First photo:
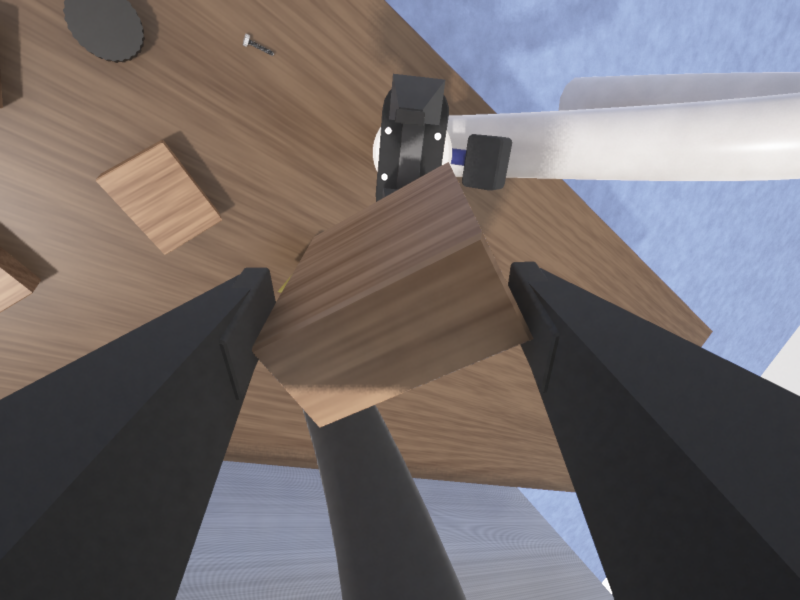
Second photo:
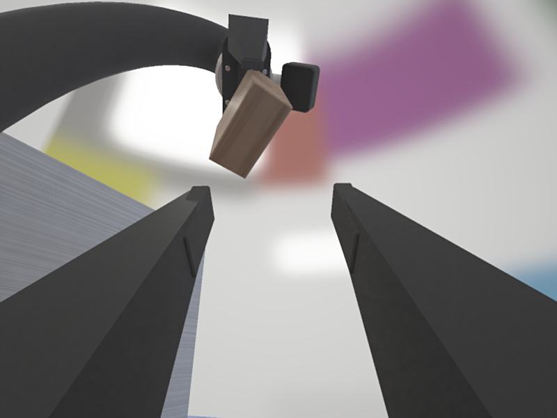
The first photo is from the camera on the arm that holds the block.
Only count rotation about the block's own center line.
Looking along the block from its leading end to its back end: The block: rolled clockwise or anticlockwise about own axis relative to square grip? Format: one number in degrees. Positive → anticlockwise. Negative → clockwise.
-28
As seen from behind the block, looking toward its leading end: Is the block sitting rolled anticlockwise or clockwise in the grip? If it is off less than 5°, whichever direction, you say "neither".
anticlockwise
